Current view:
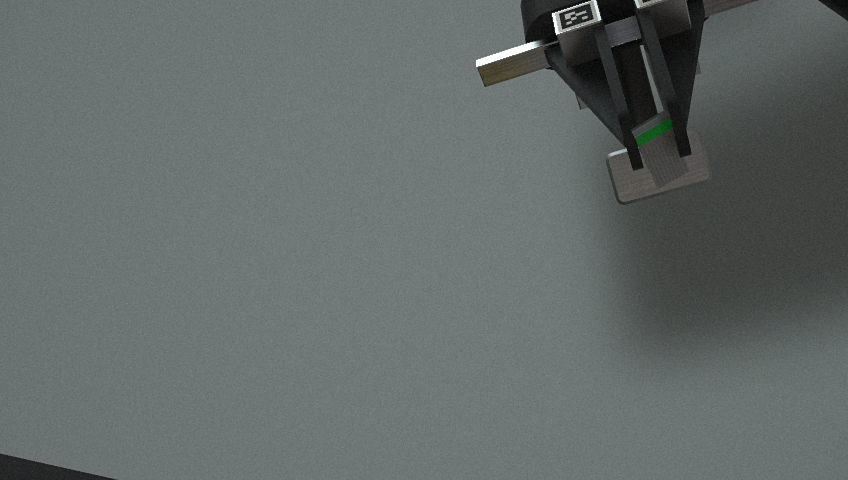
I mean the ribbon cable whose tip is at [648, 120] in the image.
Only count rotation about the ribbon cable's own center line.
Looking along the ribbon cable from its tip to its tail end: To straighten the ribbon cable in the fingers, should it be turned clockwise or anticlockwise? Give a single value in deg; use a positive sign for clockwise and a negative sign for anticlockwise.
14
